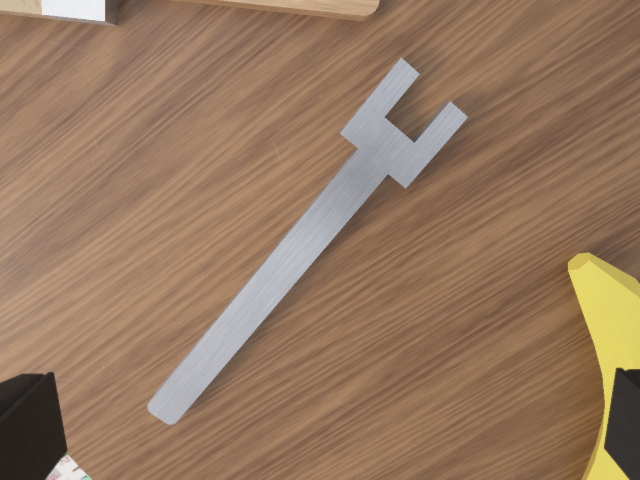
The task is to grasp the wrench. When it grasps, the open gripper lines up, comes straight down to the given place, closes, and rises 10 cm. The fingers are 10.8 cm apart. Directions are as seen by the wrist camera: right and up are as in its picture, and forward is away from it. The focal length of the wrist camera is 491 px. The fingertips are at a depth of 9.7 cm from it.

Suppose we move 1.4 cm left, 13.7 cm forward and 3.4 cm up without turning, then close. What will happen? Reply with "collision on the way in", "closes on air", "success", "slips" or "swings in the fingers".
success

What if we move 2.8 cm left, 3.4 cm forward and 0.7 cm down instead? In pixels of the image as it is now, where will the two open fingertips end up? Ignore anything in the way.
(24, 394) and (426, 391)

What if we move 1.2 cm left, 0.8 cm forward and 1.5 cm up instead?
(27, 328) and (529, 323)

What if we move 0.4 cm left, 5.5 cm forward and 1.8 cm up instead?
(141, 293) and (489, 289)

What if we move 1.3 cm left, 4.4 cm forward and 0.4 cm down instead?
(94, 371) and (471, 368)

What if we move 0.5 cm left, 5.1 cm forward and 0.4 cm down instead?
(134, 367) and (493, 364)

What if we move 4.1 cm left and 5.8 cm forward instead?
(28, 347) and (369, 344)
